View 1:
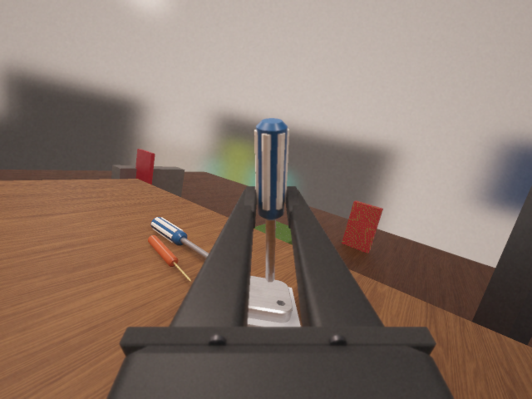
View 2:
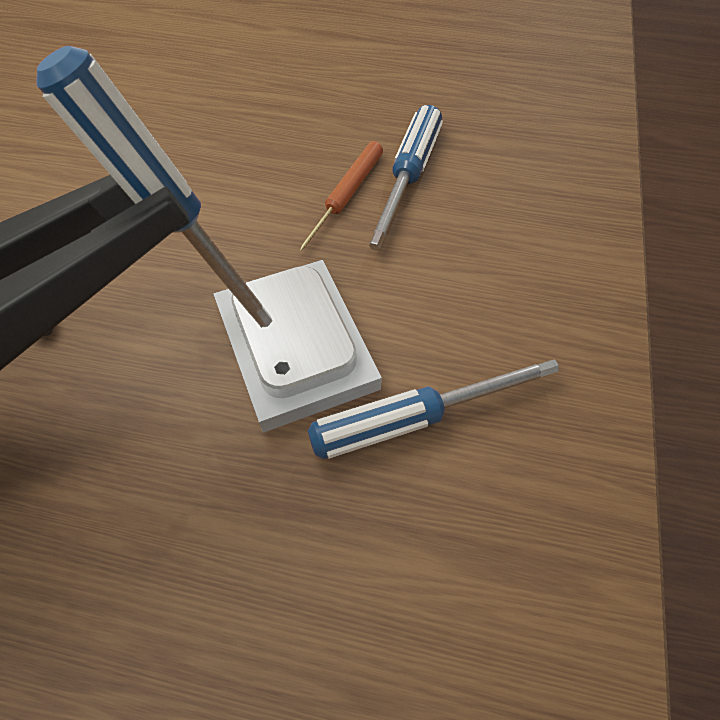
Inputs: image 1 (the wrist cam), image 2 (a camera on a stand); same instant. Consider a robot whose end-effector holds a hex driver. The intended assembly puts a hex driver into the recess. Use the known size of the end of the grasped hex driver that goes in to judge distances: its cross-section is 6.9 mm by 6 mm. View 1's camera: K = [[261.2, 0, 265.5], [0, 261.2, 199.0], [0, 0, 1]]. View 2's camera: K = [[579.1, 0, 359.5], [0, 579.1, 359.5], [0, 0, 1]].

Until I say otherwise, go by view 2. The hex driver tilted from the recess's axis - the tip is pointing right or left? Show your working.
Tip at [266, 322]
50 mm back along its center line: [201, 242]
If it were straight, that would be at [247, 242]
The difference has a component of 45.4 px left
At about 2.76 px/mm, that's 45.4 / 2.76 = 16.4 mm
Its top leans asin(16.4 / 50) = 19° that way, so its tip points right
Final answer: right

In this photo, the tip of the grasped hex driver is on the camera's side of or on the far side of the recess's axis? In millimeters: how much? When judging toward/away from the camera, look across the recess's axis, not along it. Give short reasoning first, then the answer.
View 2: tip at [266, 322], recess at [282, 368]
View 1: tip at [270, 279], recess at [280, 303]
Let g be the gap along the axis, d the offset away from view 2's camera, and s the offset to the right in view 2
s ≈ -2.3 mm
In view 2 it looks 20.9 mm out along the axis: 0.53 g + 0.85 d + 0.01 s = 20.9
In view 1 it looks 14.2 mm out along the axis: 0.84 g - 0.06 d + 0.54 s = 14.2
Solving: g = 19.3 mm, d = 12.6 mm
Final answer: 12.6 mm to the far side

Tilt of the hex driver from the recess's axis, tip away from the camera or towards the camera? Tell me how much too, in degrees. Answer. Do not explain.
10° towards

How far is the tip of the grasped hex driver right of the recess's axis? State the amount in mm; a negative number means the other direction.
-2.3
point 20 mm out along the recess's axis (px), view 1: [286, 281]
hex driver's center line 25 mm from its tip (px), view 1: [270, 255]
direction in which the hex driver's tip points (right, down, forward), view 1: [0.00, 0.86, 0.52]
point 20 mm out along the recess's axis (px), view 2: [276, 343]
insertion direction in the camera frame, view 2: [0.00, 0.53, 0.85]
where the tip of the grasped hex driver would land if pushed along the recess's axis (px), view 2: [272, 346]
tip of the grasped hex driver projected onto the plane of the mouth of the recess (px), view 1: [265, 300]
